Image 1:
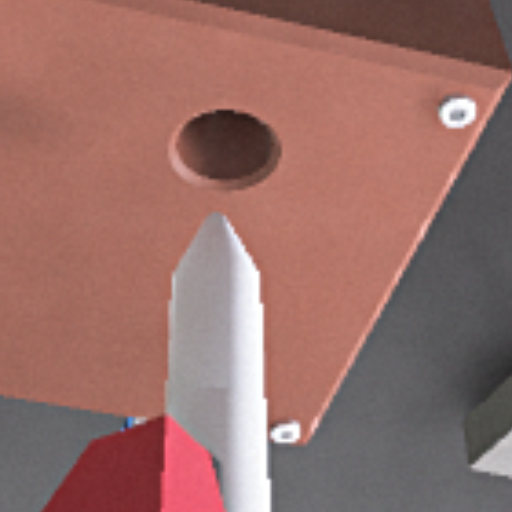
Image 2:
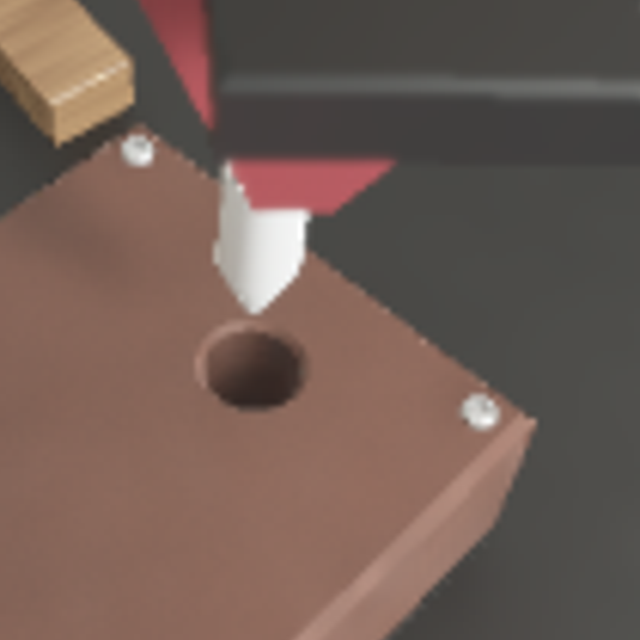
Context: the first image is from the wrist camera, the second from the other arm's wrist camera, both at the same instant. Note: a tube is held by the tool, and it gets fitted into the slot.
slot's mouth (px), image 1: (224, 151)
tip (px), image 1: (215, 219)
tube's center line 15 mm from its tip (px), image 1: (215, 337)
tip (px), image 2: (252, 304)
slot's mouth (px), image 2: (252, 365)
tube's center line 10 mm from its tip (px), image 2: (259, 248)
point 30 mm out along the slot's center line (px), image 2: (273, 197)
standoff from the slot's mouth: 10.8 mm
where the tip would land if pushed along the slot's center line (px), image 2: (246, 359)
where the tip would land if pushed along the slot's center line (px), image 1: (216, 149)

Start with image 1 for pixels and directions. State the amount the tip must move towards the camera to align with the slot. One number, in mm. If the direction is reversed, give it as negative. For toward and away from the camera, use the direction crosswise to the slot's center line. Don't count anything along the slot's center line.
-0.4

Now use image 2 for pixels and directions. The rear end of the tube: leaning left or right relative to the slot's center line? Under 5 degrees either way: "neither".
neither
